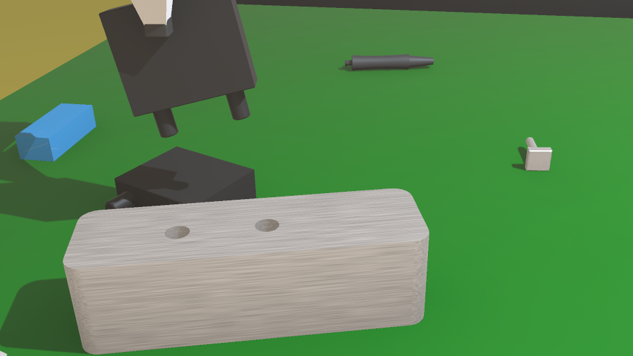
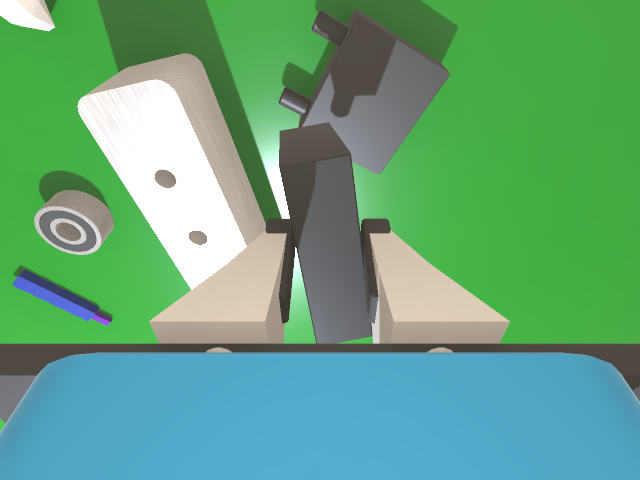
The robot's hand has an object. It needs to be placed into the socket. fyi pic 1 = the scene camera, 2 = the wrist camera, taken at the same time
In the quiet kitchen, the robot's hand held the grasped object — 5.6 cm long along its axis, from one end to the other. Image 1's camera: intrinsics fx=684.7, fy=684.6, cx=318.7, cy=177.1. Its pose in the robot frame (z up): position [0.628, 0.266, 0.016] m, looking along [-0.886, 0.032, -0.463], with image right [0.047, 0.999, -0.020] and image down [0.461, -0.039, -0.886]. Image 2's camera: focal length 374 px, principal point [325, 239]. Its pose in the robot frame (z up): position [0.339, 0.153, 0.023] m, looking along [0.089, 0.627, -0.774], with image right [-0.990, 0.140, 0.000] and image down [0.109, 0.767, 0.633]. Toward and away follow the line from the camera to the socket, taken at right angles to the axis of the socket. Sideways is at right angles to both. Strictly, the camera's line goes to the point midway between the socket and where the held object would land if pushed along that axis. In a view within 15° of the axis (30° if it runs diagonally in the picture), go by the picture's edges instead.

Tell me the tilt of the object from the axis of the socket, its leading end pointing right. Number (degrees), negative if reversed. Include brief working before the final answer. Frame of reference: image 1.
Leading end at [205, 126]
30 mm back along its center line: [184, 58]
If it were straight, that would be at [198, 58]
The difference has a component of 13.9 px left
At about 2.46 px/mm, that's 13.9 / 2.46 = 5.7 mm
Its tail end leans asin(5.7 / 30) = 11° that way, so its leading end points right
Answer: 11
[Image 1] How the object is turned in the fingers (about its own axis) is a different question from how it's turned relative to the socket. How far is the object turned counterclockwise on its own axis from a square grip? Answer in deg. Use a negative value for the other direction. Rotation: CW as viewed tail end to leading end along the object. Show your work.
Across its leading end, its midline runs from [161, 137] to [250, 115]
Square in the fingers, that would run from [163, 135] to [249, 117]
So it's rolled about 9° counterclockwise
Answer: 9
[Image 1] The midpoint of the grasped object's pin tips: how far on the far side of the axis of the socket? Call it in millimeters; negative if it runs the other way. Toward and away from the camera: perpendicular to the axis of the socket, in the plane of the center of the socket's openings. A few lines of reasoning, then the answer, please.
Image 1: leading end at [205, 126], socket at [222, 228]
Image 2: leading end at [314, 190], socket at [182, 210]
Let g be the gap along the axis, d the offset away from image 1's camera, and s the offset to the right in image 1
s ≈ -2.4 mm
In image 1 it looks 44.5 mm out along the axis: 0.85 g + 0.52 d = 44.5
In image 2 it looks -28.2 mm out along the axis: 0.64 g - 0.58 d + 0.5 s = -28.2
Solving: g = 14.3 mm, d = 62.3 mm
Answer: 62.3
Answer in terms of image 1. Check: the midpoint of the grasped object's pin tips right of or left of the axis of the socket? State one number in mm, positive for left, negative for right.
2.4
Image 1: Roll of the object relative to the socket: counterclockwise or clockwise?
clockwise
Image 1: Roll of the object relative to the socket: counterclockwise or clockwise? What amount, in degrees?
4° clockwise
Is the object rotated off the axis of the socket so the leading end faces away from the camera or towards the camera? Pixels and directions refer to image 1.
towards
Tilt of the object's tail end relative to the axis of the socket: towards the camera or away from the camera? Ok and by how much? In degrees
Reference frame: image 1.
10° away
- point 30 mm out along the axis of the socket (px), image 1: [214, 153]
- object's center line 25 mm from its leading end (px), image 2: [320, 215]
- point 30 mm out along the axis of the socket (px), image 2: [159, 255]
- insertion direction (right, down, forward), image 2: [0.00, -0.63, 0.77]
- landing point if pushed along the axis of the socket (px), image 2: [315, 171]
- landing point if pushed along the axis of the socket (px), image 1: [208, 156]
